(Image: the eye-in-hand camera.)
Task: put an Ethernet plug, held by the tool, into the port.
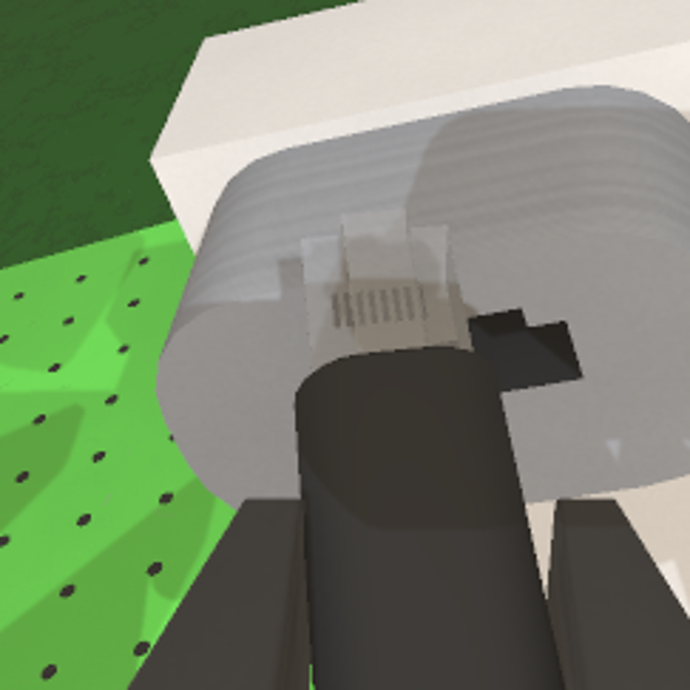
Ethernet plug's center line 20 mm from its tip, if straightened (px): (344, 441)
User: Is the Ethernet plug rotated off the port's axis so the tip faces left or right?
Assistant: left
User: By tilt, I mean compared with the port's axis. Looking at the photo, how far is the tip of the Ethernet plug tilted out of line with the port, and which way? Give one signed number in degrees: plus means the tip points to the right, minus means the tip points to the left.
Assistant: -12.1°
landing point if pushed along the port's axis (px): (378, 238)
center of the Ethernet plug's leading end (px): (375, 258)
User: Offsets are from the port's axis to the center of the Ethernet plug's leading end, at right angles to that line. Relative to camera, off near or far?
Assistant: Near
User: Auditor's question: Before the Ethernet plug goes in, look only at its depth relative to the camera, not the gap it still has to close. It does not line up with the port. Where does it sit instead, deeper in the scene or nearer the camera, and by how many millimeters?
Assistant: Nearer the camera, 12.1 mm
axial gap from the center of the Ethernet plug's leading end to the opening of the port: 2.6 mm
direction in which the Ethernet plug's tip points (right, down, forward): [-0.14, -0.63, 0.77]
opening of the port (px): (508, 361)
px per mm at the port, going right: 11.5
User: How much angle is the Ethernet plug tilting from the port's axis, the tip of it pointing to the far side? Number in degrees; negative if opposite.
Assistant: -7.8
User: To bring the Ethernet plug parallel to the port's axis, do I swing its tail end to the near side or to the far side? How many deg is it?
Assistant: 7.8° to the near side
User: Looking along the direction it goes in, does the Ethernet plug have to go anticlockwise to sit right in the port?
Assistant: Yes
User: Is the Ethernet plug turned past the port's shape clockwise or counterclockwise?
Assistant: clockwise
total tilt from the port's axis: 14.3°
